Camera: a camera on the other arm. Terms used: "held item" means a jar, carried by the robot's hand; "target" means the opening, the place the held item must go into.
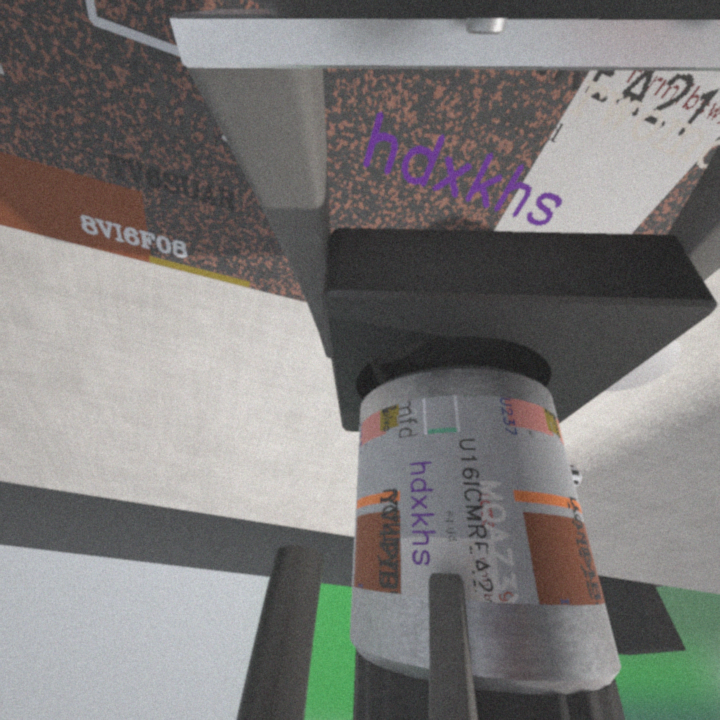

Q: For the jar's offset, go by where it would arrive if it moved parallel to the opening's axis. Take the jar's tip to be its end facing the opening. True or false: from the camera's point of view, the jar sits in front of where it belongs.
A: False
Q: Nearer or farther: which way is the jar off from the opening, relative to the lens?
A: Farther
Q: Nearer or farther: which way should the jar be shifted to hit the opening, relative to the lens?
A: Nearer
